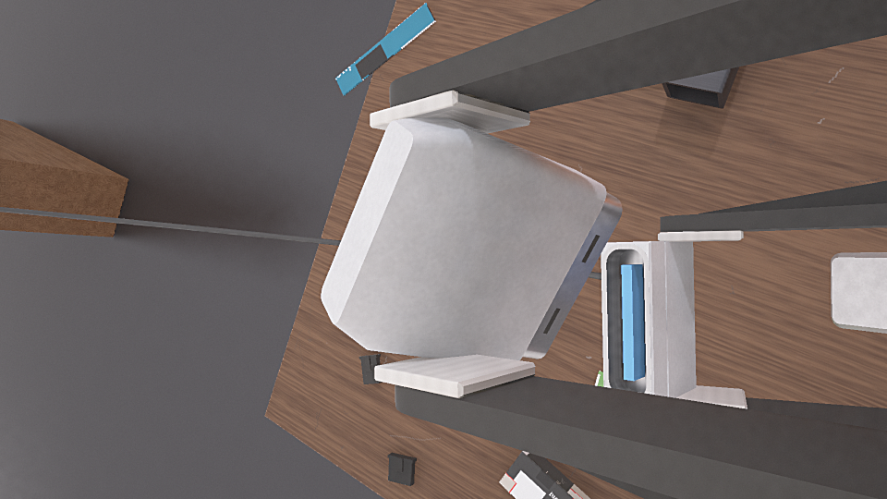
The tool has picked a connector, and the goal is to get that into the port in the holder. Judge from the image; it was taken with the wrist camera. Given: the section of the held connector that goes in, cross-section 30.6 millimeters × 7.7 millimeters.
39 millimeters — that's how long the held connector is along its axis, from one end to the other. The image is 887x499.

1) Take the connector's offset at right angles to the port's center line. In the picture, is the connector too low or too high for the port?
It's too high in the picture.
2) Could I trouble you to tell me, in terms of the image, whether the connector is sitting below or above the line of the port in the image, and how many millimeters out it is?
Above, 10.0 mm
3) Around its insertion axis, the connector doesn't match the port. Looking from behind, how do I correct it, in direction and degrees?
Counter-clockwise by 29°
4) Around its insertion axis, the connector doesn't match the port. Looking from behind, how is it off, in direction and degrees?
Clockwise by 29°
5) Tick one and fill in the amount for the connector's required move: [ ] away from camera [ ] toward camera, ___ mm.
Away from camera, 6.6 mm
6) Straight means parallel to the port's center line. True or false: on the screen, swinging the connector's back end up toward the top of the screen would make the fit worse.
True
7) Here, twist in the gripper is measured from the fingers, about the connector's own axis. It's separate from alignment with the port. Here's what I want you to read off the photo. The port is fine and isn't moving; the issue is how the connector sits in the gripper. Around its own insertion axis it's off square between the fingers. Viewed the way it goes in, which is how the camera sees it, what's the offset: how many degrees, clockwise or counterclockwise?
28 degrees clockwise
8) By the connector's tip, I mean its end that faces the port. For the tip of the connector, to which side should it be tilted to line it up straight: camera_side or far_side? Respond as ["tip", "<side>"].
["tip", "far_side"]
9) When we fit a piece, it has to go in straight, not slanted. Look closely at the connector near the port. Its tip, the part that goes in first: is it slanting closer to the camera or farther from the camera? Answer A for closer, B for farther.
A
